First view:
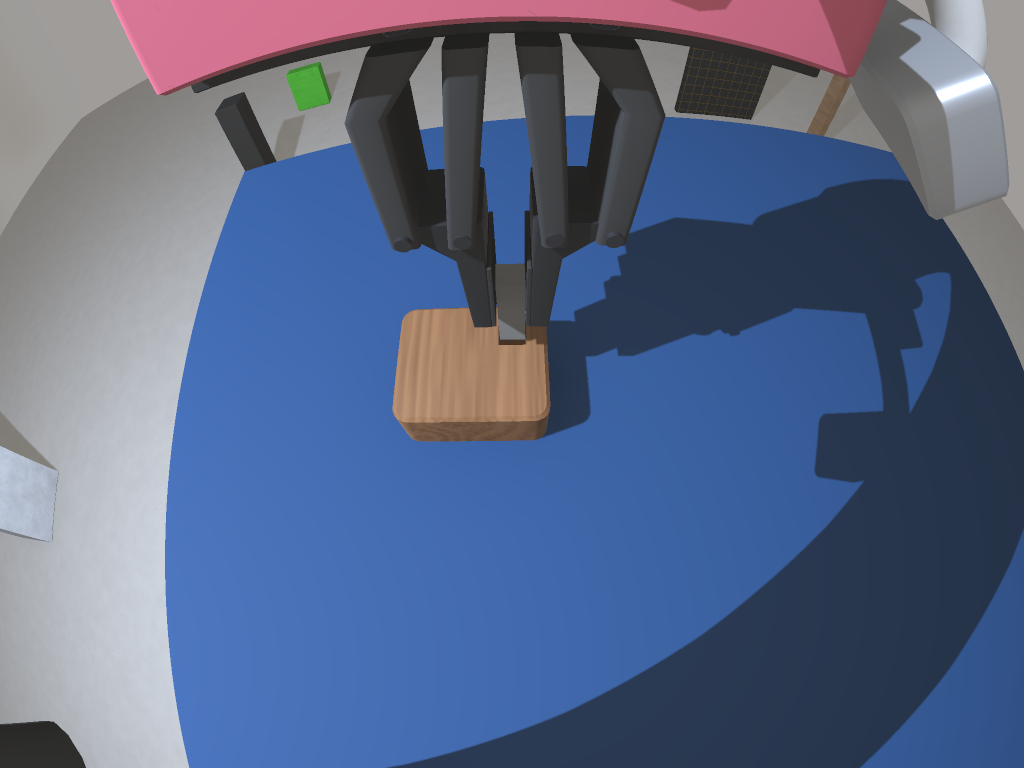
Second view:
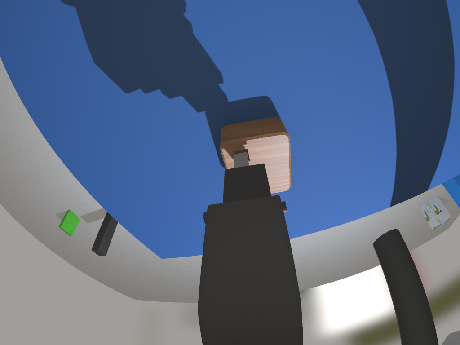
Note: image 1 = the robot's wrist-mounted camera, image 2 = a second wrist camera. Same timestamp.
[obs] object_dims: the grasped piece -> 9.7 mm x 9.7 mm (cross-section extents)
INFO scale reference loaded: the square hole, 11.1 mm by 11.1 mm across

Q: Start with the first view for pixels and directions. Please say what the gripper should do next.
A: It's lined up and straight, so guide it straight in.
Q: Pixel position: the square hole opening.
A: (512, 332)
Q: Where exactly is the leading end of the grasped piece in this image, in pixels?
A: (512, 328)
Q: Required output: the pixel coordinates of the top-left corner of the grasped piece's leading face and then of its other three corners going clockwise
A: (500, 318), (524, 318), (524, 339), (500, 339)
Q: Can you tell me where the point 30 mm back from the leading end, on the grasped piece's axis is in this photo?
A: (510, 282)
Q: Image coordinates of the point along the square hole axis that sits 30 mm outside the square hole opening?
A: (511, 288)
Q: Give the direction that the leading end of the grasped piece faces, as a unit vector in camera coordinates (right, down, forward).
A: [0.02, 0.41, 0.91]
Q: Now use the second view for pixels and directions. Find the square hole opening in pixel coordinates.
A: (241, 156)
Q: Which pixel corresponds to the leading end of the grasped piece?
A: (241, 158)
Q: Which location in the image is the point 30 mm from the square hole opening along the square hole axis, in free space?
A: (244, 184)
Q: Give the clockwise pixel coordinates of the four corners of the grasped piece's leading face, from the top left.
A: (233, 154), (246, 151), (249, 162), (235, 164)
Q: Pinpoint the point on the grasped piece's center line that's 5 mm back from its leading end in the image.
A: (241, 162)
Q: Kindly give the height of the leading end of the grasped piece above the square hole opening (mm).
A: 3 mm
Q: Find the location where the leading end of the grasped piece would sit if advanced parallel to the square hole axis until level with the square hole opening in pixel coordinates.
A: (241, 156)
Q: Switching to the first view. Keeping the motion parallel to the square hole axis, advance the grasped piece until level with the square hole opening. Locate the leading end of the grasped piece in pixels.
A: (512, 332)
